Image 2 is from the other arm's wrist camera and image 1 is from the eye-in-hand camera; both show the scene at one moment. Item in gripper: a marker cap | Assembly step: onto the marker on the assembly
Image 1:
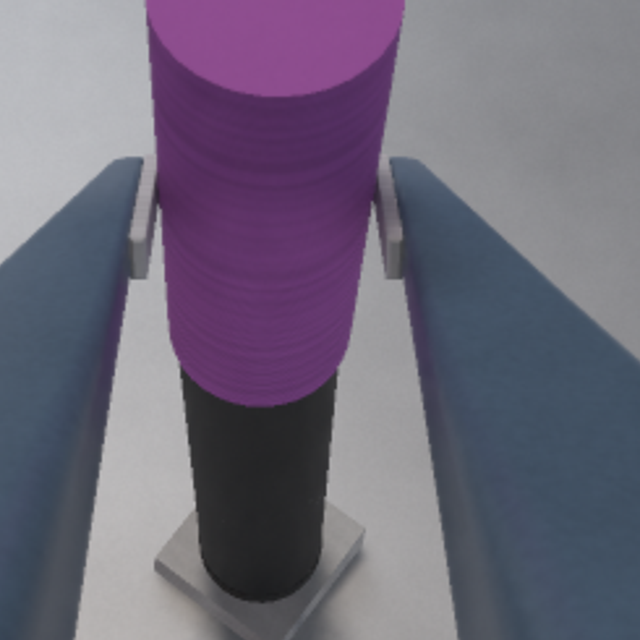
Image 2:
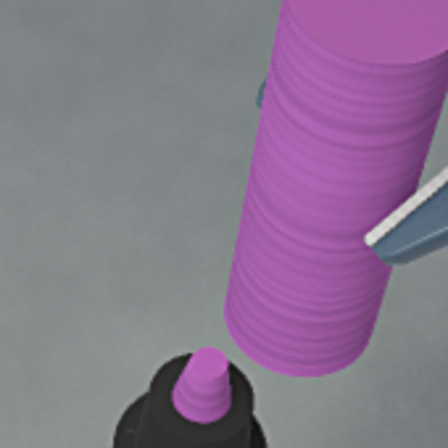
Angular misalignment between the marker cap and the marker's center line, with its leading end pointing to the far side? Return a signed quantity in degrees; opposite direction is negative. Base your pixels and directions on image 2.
-1.0

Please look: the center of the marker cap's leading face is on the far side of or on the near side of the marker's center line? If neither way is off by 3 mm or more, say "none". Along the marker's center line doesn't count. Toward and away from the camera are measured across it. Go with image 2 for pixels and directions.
far side

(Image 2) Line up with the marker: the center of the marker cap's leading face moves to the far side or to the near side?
near side

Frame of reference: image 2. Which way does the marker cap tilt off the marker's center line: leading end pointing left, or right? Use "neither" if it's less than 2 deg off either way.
neither

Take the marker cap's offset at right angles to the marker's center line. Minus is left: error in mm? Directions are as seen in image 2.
9.8 mm

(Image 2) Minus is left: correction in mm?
-9.8 mm

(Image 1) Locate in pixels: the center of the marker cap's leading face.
(259, 322)

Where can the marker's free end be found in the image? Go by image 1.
(257, 211)

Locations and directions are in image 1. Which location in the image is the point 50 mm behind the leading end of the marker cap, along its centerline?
(272, 49)

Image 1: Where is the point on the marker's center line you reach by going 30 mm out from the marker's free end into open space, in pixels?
(255, 55)

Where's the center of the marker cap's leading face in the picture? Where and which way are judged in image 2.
(298, 316)

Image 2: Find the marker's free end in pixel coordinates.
(209, 362)

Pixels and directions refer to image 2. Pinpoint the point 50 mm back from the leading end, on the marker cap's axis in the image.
(365, 47)

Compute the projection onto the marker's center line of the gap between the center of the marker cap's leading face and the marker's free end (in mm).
0.4 mm

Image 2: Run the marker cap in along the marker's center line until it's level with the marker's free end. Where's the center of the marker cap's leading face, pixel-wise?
(298, 317)

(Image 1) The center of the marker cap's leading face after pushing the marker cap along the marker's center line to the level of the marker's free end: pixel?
(259, 324)
